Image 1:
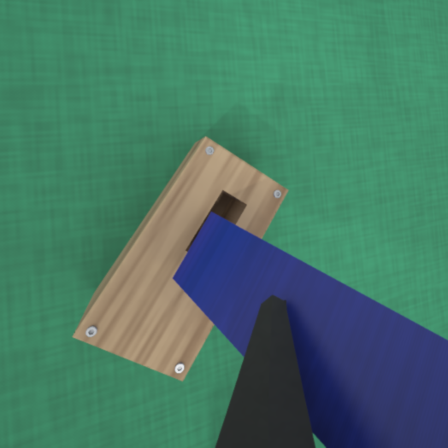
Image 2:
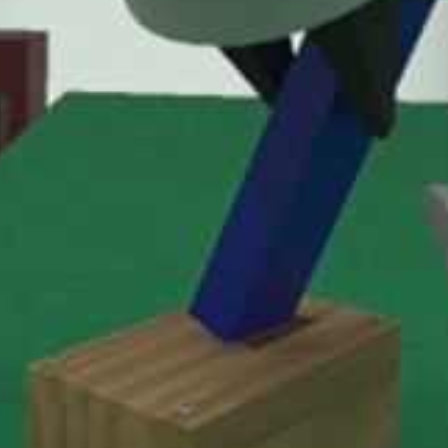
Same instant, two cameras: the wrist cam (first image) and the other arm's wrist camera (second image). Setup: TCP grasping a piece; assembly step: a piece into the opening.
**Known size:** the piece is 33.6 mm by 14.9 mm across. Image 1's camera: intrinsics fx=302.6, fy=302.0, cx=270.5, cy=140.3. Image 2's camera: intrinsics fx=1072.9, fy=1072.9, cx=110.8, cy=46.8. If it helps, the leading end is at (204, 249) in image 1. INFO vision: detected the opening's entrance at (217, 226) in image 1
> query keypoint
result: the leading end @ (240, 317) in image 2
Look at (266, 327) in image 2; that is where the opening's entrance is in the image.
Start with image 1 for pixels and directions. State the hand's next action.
Swing the piece's tail end 20° to the left and 9° toward the top of the picture, pivoting on its leading end. Move the piece 7.5 mm to the right and 9.1 mm toward the top of the picture. Then push it straight in.
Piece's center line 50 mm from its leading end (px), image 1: (270, 299)
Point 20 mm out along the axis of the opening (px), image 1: (225, 235)
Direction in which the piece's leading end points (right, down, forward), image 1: [-0.64, -0.09, 0.76]
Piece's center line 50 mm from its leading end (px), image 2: (306, 166)
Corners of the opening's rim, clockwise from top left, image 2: (210, 335), (276, 308), (320, 320), (256, 349)
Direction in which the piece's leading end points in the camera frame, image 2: [-0.33, 0.90, 0.28]
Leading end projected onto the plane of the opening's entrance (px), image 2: (239, 336)
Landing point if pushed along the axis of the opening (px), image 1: (202, 246)
